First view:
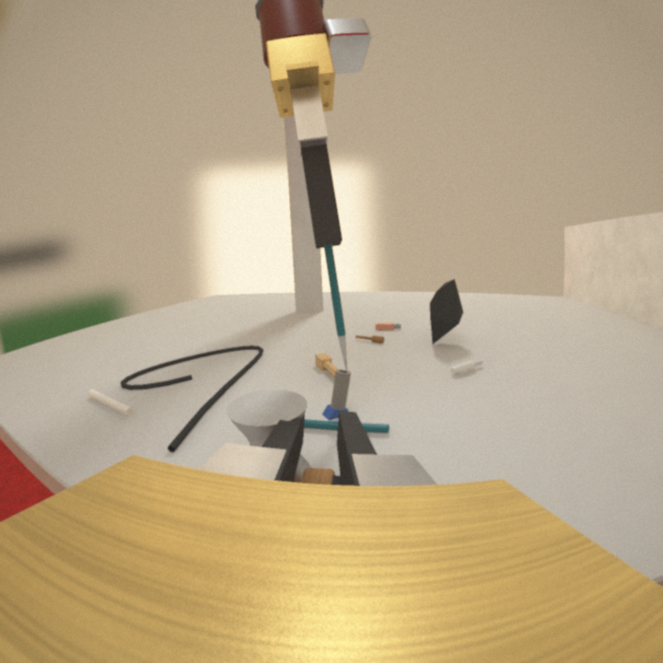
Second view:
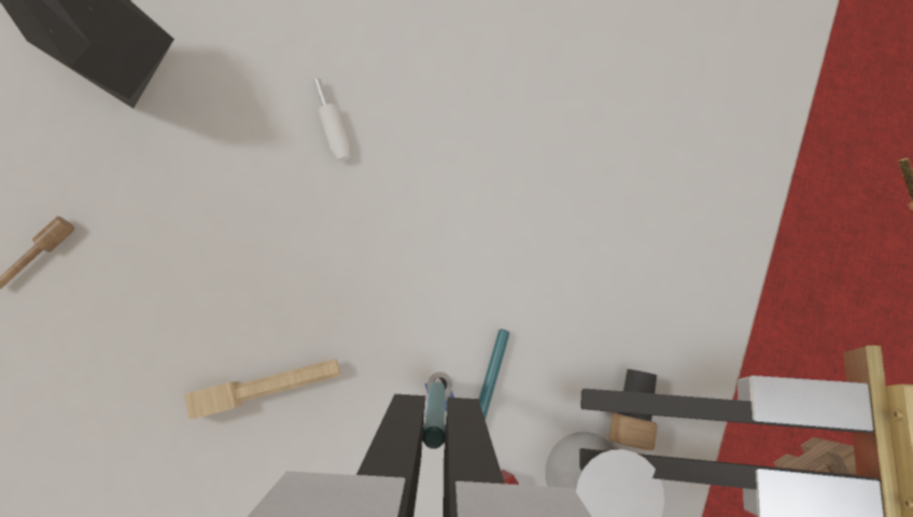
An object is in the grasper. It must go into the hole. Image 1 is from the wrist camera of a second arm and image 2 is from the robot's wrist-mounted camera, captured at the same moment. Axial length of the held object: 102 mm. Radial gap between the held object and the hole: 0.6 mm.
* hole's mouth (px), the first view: [343, 371]
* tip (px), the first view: [346, 369]
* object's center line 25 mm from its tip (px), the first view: [341, 337]
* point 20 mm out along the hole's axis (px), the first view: [347, 345]
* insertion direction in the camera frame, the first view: [-0.14, 0.98, 0.14]
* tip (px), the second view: [437, 378]
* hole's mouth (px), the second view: [439, 384]
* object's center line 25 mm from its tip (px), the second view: [437, 388]
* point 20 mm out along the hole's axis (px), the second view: [440, 378]
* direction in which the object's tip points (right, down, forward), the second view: [-0.02, 0.06, 1.00]
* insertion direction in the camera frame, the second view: [-0.03, 0.34, 0.94]
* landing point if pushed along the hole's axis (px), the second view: [437, 379]
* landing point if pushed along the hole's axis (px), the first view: [346, 371]

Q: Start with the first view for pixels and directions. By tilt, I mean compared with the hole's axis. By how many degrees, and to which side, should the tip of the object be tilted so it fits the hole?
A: 16° to the left

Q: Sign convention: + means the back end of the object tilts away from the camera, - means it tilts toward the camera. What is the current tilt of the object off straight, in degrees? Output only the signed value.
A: -2

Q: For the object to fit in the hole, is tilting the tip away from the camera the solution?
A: No

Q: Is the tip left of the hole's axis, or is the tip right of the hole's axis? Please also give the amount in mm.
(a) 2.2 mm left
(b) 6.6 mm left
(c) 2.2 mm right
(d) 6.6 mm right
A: c

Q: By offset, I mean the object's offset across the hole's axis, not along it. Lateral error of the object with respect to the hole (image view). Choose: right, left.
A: Right

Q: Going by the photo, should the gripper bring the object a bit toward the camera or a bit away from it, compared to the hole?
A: A bit toward the camera, 1.4 mm.

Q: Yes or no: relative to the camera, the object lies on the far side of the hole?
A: Yes

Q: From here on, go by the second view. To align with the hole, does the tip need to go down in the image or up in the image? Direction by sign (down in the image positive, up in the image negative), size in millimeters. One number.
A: 2.4

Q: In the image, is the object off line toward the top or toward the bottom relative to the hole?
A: Toward the top
